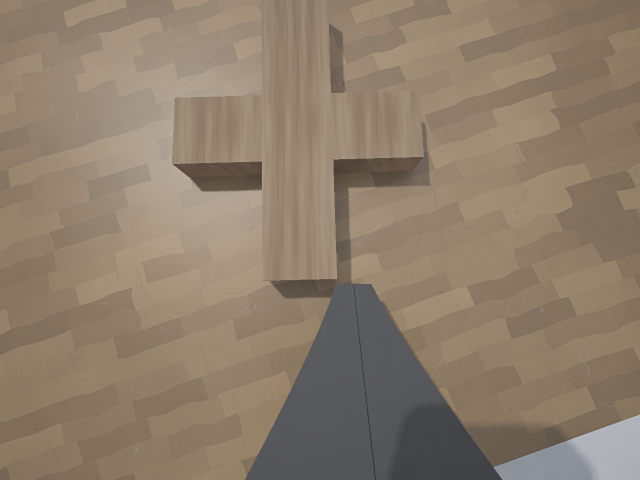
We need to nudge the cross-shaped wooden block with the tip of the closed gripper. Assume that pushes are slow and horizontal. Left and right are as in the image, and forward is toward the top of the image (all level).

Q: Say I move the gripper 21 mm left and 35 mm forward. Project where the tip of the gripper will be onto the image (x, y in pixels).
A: (301, 209)

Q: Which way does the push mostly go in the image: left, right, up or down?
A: up

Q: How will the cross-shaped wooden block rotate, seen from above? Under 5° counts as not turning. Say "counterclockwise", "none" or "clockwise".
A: clockwise

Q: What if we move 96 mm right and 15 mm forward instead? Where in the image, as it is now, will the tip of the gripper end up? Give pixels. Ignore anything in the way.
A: (586, 255)

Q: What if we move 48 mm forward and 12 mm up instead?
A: (353, 170)
